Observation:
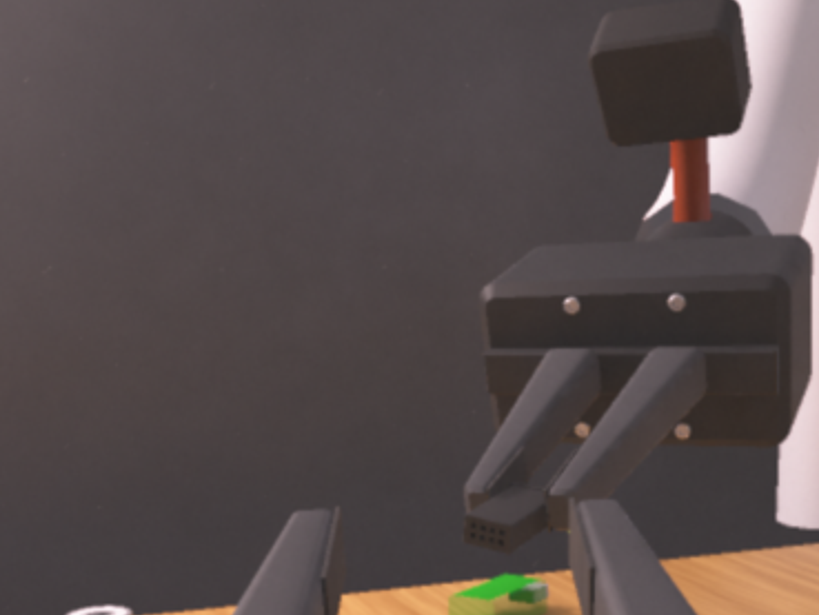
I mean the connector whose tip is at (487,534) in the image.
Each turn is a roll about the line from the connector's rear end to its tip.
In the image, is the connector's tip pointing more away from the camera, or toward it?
toward
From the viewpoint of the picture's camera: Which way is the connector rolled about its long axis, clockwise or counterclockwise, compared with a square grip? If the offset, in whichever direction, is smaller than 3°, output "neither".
clockwise
